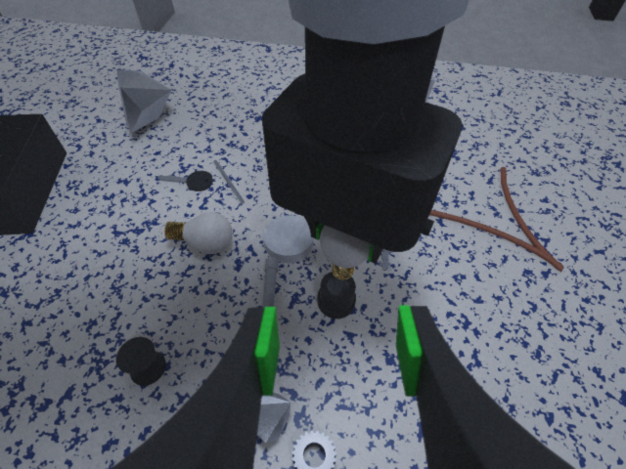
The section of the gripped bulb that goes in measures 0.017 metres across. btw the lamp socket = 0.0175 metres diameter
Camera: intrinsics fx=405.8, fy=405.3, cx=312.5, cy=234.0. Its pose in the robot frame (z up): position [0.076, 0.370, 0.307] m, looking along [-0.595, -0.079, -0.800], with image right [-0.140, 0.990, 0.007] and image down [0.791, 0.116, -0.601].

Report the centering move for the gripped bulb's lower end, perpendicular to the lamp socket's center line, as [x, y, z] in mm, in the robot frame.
[5.2, -2.3, 0.0]
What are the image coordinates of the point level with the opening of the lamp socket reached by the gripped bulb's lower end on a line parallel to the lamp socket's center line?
(341, 280)
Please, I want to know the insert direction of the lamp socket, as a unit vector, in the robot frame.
[0.00, 0.00, -1.00]
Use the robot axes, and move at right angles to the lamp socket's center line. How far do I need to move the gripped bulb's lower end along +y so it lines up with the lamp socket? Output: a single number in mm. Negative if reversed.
-2
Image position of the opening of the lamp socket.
(338, 285)
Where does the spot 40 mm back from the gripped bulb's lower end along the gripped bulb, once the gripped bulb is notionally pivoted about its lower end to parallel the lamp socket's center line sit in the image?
(346, 240)
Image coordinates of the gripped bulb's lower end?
(342, 271)
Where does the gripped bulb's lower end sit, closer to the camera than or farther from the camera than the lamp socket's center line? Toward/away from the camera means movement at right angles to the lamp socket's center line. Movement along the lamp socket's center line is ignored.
Farther
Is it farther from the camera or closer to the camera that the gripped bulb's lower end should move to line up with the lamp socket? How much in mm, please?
Closer, 5 mm
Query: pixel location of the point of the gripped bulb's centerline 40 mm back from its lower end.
(347, 239)
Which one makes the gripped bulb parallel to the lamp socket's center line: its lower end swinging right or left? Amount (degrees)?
Right, 0.4°
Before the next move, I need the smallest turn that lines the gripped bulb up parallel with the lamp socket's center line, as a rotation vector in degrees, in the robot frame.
[0, 2, 0]
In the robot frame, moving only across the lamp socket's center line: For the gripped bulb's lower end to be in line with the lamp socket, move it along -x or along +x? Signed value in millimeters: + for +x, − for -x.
5
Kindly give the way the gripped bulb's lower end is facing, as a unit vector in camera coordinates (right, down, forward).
[-0.02, 0.62, 0.78]
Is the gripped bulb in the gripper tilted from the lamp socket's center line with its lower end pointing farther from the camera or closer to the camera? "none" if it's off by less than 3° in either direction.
none
